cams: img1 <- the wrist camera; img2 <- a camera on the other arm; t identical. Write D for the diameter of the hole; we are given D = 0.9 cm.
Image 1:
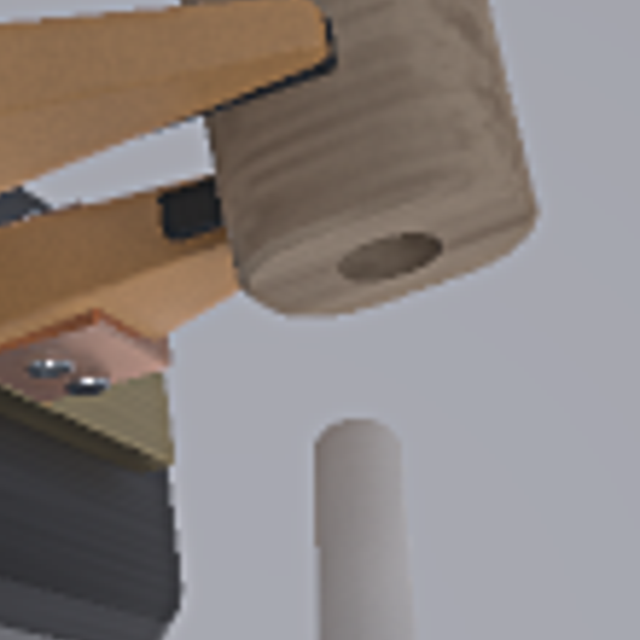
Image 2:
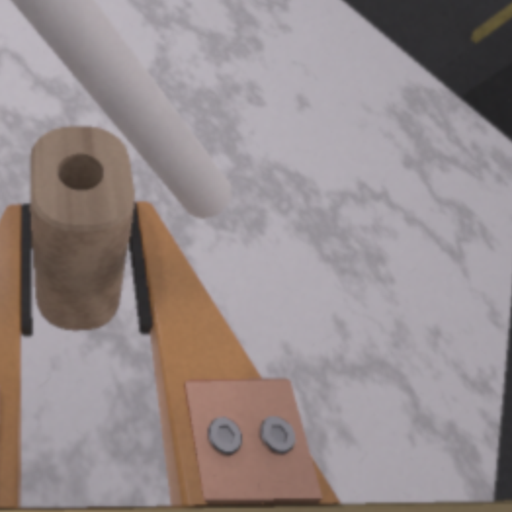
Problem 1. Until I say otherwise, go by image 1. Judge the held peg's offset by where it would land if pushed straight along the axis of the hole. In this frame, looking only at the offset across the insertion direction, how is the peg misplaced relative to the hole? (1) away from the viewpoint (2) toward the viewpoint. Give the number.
1
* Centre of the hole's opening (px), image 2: (80, 171)
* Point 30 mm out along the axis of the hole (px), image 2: (85, 53)
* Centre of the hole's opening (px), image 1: (390, 258)
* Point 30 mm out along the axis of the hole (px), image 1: (466, 599)
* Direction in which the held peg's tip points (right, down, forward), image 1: [0.01, -0.74, 0.67]
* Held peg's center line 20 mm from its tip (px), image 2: (150, 124)
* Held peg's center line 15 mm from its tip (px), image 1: (363, 560)
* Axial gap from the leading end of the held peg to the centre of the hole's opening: 9 mm

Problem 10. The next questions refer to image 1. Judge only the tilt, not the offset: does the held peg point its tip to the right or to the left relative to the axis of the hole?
Right

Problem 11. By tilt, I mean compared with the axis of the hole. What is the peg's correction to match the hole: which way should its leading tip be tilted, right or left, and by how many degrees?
Left, 5 degrees
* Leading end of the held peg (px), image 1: (357, 452)

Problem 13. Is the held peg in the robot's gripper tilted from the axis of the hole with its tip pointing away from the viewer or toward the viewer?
Away

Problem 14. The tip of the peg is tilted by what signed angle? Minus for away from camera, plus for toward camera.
-33°
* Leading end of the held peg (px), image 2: (207, 196)
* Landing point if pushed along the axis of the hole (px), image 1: (338, 366)
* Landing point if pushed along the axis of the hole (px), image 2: (199, 226)
